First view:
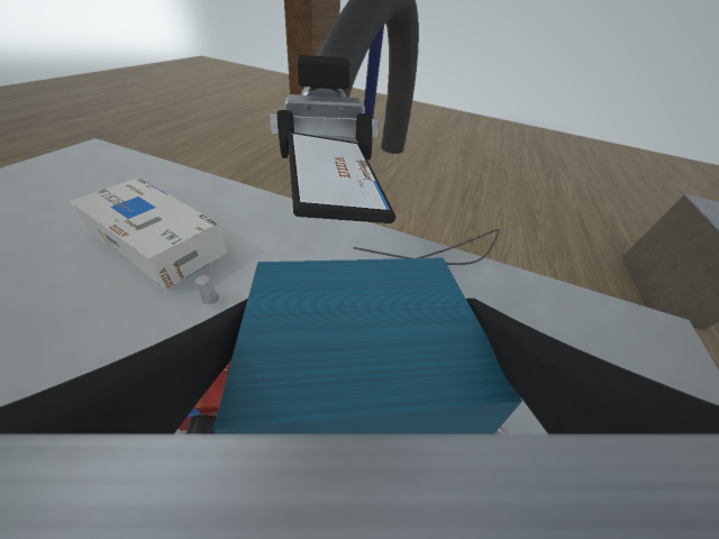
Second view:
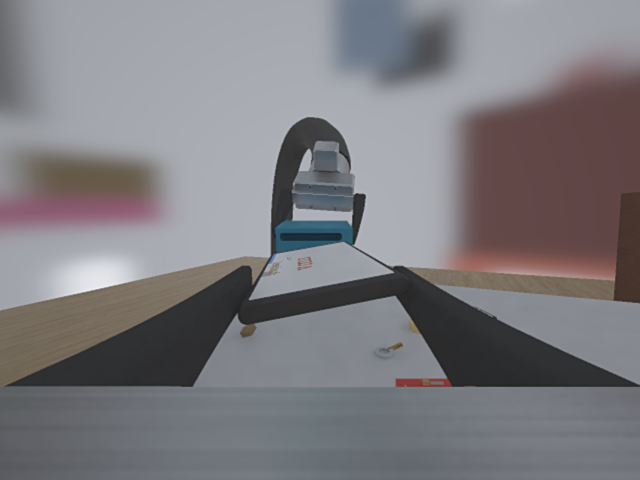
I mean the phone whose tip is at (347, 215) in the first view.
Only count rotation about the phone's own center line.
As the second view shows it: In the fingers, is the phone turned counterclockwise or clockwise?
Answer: Counterclockwise
